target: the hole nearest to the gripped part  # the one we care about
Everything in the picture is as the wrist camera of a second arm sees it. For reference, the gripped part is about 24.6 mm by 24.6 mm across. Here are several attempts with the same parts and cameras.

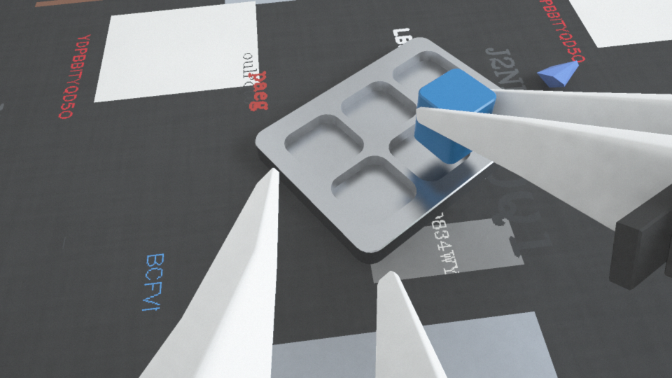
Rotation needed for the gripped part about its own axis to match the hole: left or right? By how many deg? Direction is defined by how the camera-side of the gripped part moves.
2° right
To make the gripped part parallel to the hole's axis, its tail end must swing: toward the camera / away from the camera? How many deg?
1° toward
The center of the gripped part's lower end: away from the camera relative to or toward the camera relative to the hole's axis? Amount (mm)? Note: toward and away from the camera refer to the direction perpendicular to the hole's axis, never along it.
1 mm toward
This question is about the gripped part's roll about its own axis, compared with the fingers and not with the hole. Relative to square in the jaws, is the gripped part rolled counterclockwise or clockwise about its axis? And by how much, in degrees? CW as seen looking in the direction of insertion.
2° counterclockwise
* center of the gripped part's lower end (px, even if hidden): (449, 138)

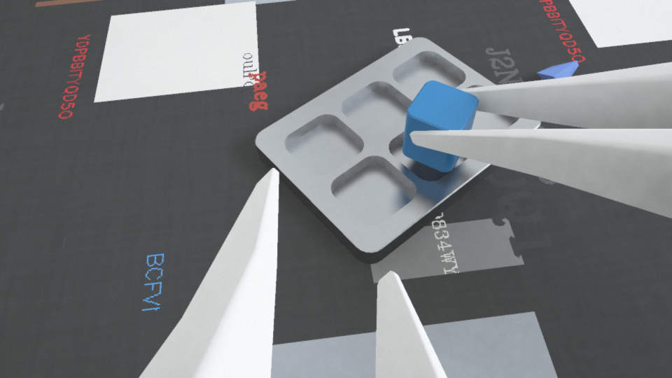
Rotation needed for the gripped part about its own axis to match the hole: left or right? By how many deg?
19° left
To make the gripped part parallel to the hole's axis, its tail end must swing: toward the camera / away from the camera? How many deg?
0°
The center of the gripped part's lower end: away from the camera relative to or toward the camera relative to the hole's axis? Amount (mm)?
2 mm toward
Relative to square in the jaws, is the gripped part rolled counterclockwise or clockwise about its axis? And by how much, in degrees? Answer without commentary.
0°
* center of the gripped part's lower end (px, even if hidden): (435, 146)

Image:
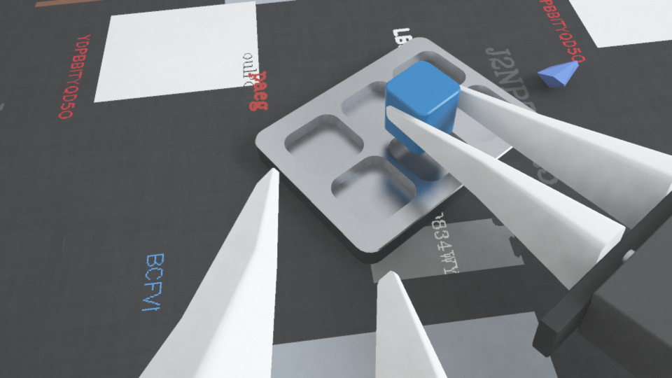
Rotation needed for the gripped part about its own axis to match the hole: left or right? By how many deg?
0°
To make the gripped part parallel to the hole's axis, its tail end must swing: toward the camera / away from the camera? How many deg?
3° away
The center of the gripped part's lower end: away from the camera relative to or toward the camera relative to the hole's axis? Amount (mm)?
5 mm away
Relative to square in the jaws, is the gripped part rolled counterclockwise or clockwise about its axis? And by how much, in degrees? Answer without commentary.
0°
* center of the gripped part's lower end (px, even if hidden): (418, 127)

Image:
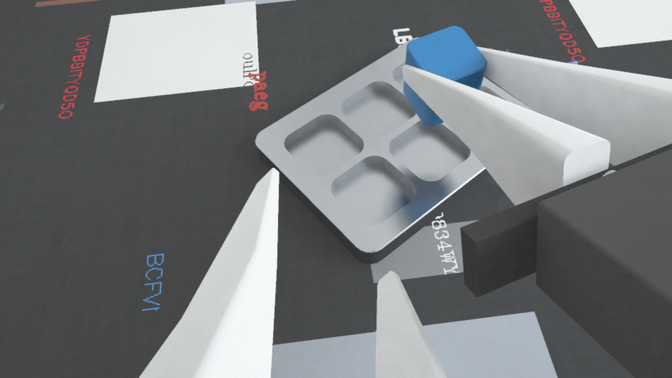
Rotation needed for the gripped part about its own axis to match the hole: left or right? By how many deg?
17° right
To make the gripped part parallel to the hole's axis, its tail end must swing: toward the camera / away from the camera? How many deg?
7° away
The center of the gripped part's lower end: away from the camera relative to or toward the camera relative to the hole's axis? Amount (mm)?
3 mm away
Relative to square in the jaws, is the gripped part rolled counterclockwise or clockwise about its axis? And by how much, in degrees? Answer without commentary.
0°
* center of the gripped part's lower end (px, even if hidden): (438, 98)

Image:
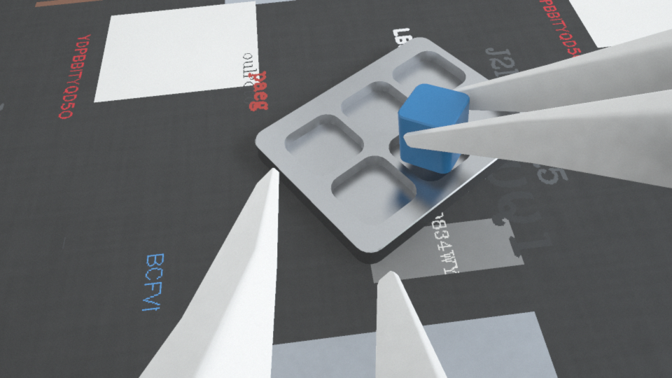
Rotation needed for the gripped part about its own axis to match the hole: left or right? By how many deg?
20° left
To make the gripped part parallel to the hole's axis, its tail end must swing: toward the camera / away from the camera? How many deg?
5° toward
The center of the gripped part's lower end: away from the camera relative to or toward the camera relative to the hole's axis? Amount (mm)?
4 mm toward
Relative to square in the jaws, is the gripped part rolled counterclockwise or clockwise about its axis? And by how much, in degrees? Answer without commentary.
0°
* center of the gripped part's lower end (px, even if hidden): (433, 150)
